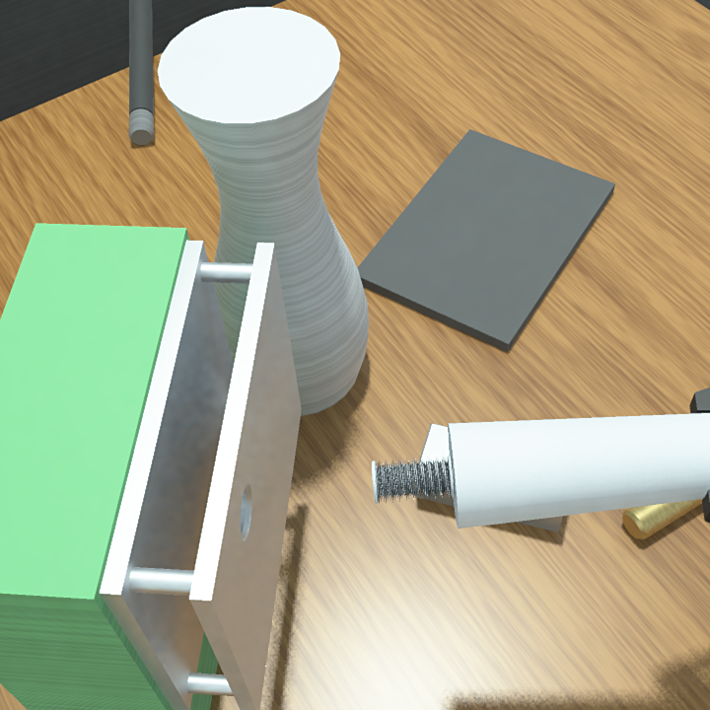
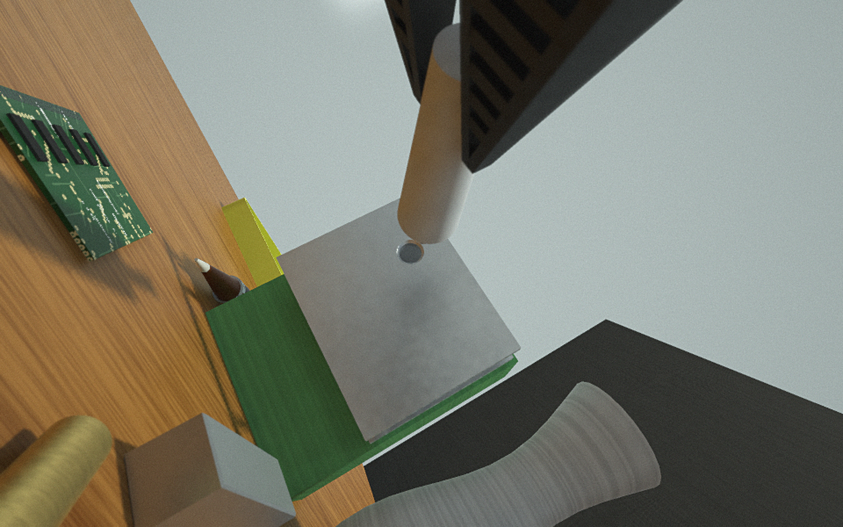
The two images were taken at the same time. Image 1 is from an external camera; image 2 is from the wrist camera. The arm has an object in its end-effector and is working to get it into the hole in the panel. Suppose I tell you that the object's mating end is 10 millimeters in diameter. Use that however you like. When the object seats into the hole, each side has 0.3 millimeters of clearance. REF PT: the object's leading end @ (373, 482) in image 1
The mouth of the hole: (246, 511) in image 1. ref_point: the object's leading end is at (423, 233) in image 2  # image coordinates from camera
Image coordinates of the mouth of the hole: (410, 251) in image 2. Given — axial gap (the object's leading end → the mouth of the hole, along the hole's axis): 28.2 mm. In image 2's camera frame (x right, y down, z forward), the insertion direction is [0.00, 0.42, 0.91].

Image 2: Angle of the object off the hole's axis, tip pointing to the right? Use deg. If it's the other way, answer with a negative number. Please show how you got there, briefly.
Tip at (423, 233)
50 mm back along its center line: (440, 170)
If it were straight, that would be at (424, 158)
The difference has a component of 15.8 px to the right
At about 3.2 px/mm, that's 15.8 / 3.2 = 4.9 mm
Its rear end leans asin(4.9 / 50) = 6° that way, so its tip points to the left
=> -6

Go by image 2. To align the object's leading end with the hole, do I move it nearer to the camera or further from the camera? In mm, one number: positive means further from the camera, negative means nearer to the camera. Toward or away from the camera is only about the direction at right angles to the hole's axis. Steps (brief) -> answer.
Image 2: tip at (423, 233), hole at (410, 251)
Image 1: tip at (373, 482), hole at (246, 511)
Let g be the gap along the axis, d the offset away from image 2's camera, and s the offset to the right in image 2
s ≈ 6.0 mm
In image 2 it looks 7.2 mm out along the axis: 0.44 g + 0.9 d - 0.03 s = 7.2
In image 1 it looks 28.0 mm out along the axis: 0.98 g - 0.15 d - 0.11 s = 28.0
Solving: g = 28.4 mm, d = -5.7 mm
=> 5.7

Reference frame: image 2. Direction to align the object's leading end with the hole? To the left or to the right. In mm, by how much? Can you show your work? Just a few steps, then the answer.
Tip at (423, 233), hole at (410, 251)
Gap along the axis ≈ 28.2 mm
Pushed straight in, it lands at (423, 262)
Its miss has a component of 12.7 px to the right
Scale that way ≈ 2.12 px/mm
Offset = 12.7 / 2.12 = 6.0 mm
=> Left, 6.0 mm
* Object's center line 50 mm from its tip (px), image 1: (596, 464)
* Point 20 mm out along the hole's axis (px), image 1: (334, 516)
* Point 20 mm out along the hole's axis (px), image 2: (409, 231)
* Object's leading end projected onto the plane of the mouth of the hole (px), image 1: (249, 475)
